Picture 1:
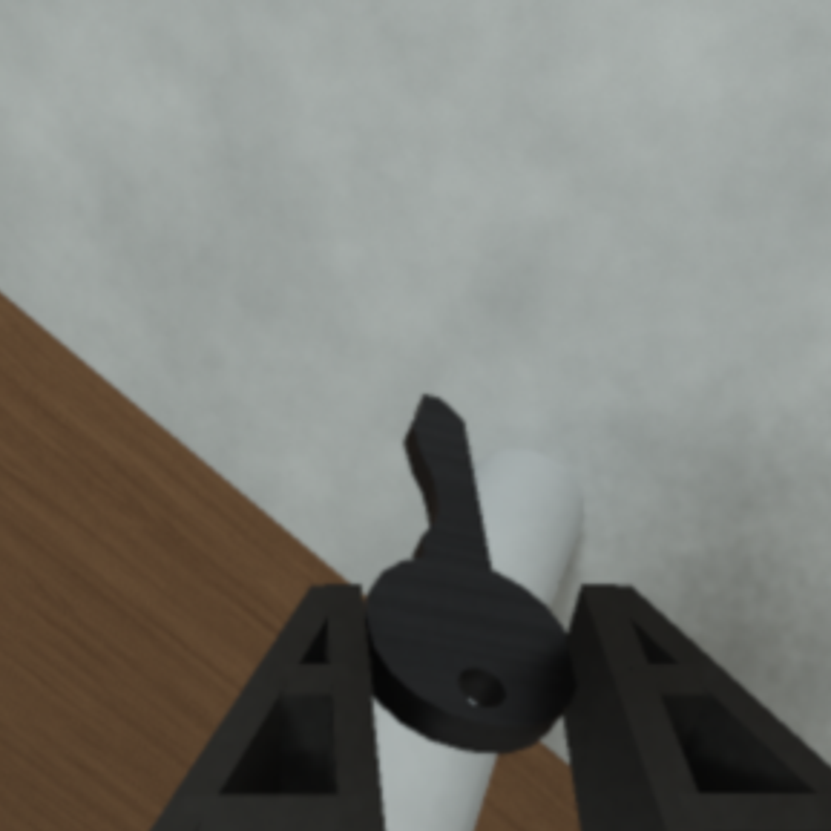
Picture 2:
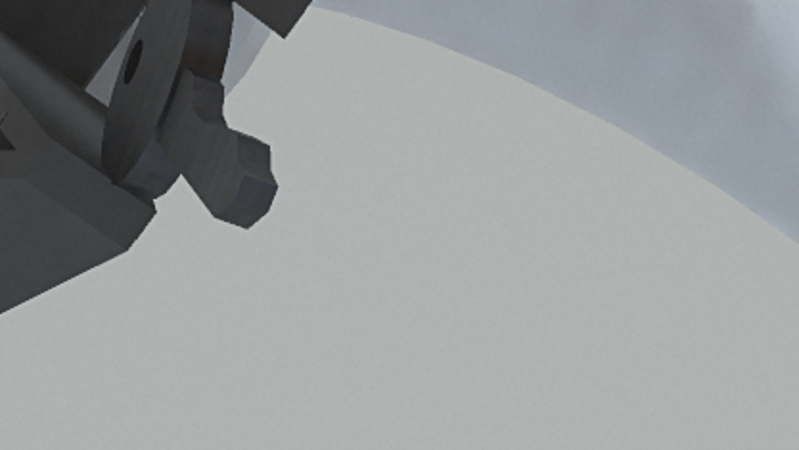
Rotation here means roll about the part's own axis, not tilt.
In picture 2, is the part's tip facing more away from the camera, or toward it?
toward

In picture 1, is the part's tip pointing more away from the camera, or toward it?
away

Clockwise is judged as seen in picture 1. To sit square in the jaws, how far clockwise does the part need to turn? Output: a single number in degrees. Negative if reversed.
-15

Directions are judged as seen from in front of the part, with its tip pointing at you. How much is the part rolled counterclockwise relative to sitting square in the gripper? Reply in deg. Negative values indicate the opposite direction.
15

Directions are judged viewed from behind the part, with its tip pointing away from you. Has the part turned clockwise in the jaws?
yes
